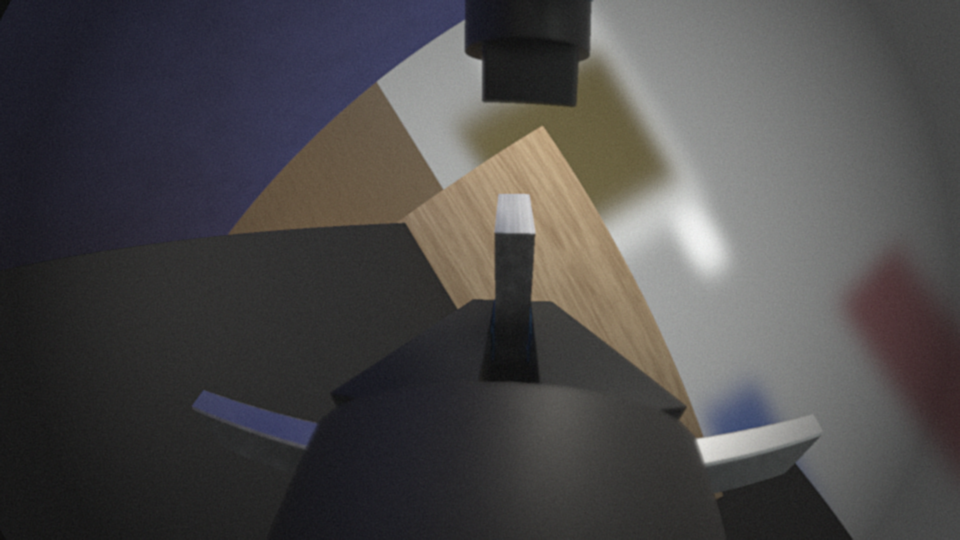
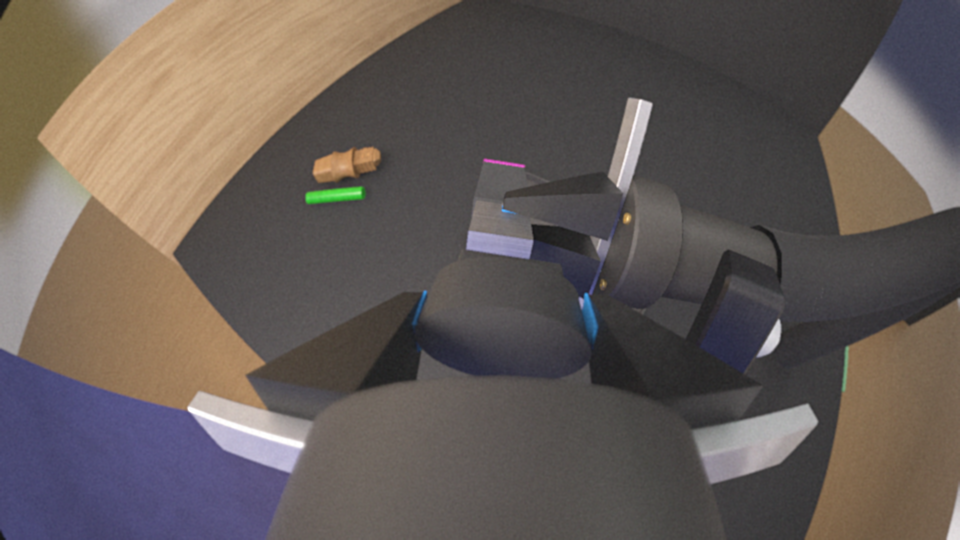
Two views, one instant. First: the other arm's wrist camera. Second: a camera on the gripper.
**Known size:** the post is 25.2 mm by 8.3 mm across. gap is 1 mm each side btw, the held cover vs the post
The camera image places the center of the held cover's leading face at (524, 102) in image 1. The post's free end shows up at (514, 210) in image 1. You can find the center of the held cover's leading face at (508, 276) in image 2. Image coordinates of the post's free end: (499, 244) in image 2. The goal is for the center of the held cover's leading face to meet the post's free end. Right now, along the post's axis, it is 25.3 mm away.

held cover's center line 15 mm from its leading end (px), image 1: (526, 32)
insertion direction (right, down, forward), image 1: [0.02, 0.85, 0.53]
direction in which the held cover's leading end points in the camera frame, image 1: [-0.01, 0.87, 0.50]
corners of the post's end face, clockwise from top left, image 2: (468, 230), (533, 240), (529, 258), (466, 249)
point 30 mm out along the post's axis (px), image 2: (497, 287)
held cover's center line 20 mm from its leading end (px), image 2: (505, 313)
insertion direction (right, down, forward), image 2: [0.06, -0.53, 0.85]
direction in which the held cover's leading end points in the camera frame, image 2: [0.09, -0.50, 0.86]
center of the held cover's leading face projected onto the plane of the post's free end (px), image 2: (508, 242)
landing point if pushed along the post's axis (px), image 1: (522, 215)
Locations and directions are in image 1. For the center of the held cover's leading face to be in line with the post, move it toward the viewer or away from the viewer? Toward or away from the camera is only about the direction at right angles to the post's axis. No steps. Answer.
away
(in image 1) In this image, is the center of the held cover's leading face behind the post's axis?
no
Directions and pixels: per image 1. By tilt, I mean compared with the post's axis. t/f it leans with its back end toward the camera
false
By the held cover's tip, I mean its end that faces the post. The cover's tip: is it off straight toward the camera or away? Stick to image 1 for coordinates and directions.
Toward, by 2°.
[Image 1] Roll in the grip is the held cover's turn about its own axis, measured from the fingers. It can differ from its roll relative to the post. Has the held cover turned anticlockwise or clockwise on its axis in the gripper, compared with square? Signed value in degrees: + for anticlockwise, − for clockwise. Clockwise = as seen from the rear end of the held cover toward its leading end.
-8
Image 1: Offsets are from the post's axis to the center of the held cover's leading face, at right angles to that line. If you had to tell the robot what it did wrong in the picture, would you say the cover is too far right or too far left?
I'd say it's too far right.
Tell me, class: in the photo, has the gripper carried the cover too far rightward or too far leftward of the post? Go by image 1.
It has carried it too far rightward.
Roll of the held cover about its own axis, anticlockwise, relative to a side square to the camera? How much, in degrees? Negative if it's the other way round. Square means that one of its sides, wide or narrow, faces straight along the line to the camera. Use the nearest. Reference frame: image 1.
3
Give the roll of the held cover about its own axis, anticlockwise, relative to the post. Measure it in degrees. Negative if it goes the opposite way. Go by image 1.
1
